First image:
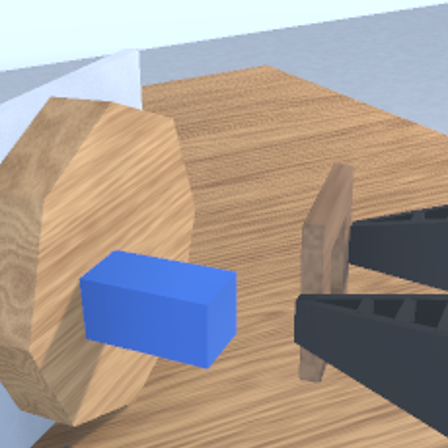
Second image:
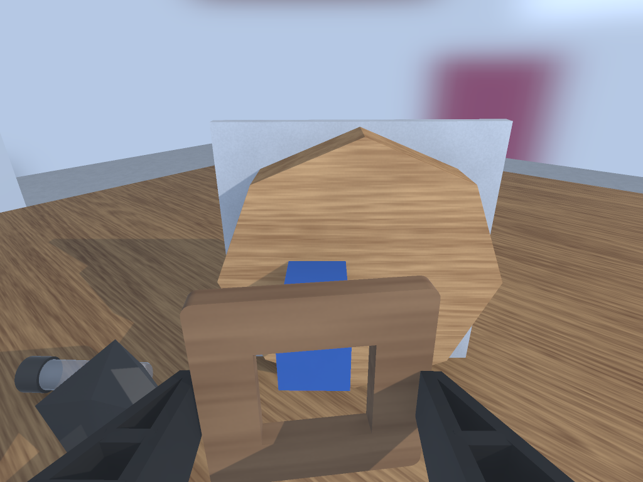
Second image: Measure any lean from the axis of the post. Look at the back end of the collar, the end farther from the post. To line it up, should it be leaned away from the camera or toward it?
Away
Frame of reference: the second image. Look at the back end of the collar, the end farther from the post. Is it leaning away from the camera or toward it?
Toward it
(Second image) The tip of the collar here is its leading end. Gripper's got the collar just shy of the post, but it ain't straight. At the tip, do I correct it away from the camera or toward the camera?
Toward
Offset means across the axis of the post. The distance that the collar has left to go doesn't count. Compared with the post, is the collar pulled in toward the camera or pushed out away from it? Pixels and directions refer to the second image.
Pulled in
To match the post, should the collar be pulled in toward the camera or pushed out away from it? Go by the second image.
Pushed out
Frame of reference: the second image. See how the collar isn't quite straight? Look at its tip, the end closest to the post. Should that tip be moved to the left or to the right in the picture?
Right
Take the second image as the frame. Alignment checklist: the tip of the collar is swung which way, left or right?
left
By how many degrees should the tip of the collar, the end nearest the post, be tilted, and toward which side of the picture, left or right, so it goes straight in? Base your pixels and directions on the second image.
7° to the right
